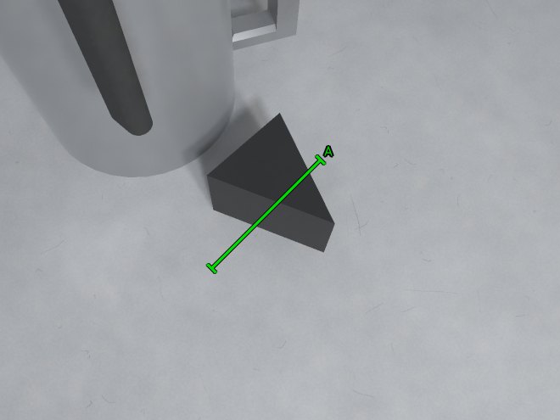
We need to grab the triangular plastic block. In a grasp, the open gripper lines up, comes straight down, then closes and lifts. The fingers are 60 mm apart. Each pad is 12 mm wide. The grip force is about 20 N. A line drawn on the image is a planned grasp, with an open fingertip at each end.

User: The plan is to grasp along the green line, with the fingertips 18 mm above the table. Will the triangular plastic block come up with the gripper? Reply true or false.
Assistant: true
